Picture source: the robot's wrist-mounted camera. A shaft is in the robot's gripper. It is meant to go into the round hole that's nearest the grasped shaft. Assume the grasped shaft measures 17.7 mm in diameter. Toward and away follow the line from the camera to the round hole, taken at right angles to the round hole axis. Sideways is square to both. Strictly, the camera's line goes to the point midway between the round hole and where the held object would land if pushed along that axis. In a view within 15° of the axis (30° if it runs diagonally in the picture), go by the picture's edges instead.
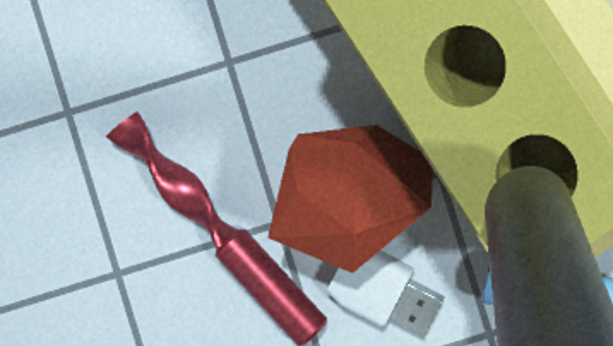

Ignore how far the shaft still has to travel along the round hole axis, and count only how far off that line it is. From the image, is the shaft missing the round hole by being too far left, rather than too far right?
No
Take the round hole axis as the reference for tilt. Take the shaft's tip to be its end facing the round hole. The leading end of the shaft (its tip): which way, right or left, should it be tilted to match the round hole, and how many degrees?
Right, 10°
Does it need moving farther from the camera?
No.
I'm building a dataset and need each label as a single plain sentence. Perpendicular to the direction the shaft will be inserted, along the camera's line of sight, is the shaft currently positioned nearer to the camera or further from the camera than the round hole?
It is positioned further from the camera.
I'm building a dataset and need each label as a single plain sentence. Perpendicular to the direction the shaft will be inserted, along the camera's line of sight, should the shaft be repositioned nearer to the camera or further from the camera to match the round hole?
It should be repositioned nearer to the camera.
